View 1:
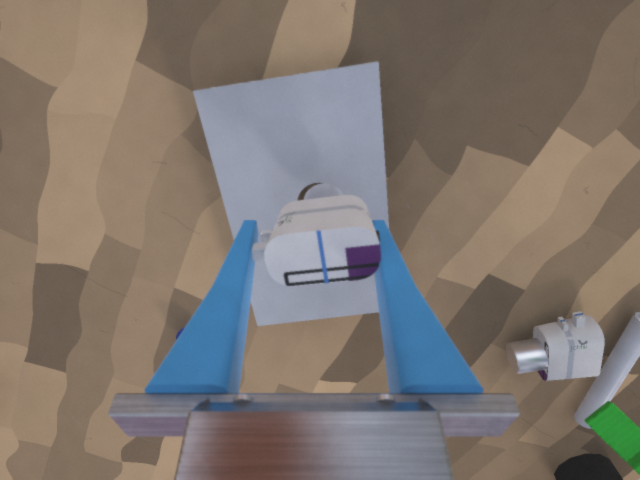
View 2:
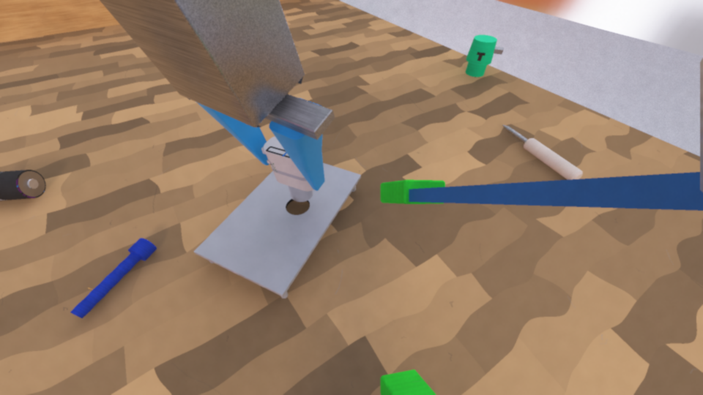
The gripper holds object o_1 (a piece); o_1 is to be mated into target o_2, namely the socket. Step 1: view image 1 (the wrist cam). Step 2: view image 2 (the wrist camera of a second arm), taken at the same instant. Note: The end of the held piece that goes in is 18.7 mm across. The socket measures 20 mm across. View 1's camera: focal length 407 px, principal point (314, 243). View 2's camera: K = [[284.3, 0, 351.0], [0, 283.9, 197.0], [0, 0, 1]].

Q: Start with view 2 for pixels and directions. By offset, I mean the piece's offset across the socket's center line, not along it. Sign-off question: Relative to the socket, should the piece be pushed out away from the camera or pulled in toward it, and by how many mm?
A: In toward the camera, 1 mm
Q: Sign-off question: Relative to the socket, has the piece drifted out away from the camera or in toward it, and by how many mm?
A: Out away from the camera, 1 mm
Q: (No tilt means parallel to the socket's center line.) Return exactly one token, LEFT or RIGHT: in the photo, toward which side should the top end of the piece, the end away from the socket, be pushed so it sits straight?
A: RIGHT
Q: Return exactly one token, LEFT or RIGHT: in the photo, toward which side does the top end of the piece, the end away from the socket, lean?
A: LEFT
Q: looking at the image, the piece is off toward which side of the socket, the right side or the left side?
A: the right side
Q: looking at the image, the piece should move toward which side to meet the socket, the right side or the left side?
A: the left side
